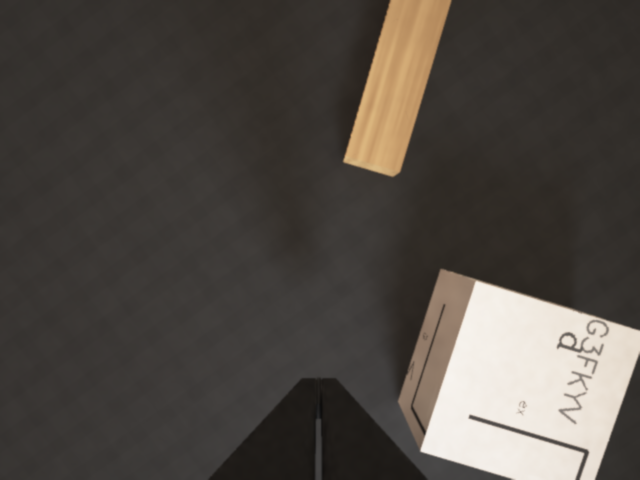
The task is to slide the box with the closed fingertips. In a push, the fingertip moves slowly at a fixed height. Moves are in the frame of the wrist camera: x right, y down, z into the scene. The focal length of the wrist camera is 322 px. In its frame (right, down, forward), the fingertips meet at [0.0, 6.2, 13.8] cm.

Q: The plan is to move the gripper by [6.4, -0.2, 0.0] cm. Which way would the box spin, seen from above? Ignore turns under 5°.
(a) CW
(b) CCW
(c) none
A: c

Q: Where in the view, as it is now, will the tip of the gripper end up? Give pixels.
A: [468, 378]

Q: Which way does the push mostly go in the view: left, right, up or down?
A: right

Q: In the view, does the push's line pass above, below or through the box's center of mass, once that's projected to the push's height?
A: Through it

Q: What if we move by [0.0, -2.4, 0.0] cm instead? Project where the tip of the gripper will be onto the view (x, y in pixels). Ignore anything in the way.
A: [319, 327]

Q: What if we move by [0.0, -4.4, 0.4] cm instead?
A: [318, 279]
